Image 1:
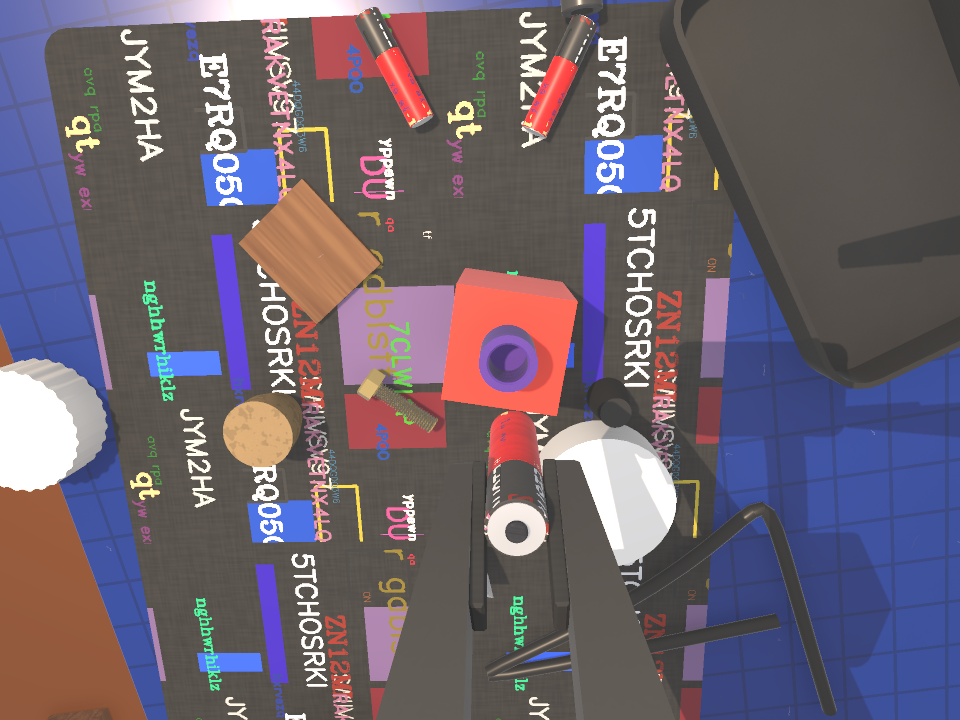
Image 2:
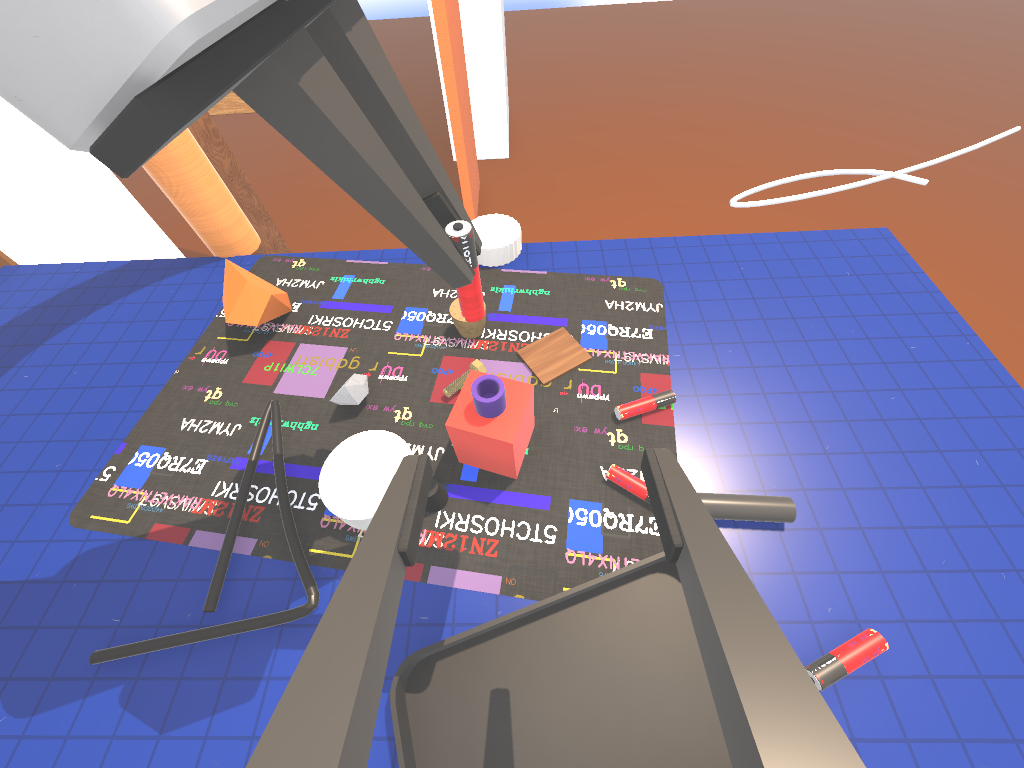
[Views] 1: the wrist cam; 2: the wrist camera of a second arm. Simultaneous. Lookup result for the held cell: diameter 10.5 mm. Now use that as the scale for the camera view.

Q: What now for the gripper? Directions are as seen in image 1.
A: It's lined up and straight, so slide it straight in.
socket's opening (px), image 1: (508,364)
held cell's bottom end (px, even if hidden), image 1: (513,431)
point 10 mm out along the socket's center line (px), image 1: (508,372)
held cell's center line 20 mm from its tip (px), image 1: (514,467)
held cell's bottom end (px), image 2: (473,314)
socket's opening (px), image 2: (487,388)
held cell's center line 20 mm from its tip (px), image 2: (467,279)
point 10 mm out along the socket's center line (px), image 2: (485,378)
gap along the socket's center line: 60 mm
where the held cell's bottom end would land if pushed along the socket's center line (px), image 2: (486,388)
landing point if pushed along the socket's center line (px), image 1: (509,365)

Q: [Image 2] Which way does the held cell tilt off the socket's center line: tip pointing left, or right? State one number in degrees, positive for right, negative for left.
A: 0
